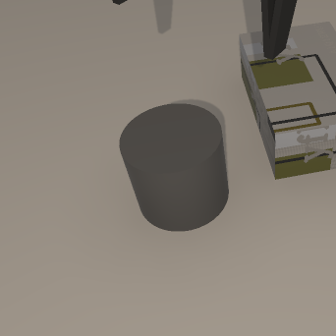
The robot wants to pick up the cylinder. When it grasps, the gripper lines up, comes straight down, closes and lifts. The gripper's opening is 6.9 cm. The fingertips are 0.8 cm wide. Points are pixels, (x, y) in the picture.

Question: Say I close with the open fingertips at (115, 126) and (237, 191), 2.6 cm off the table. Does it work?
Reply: Yes
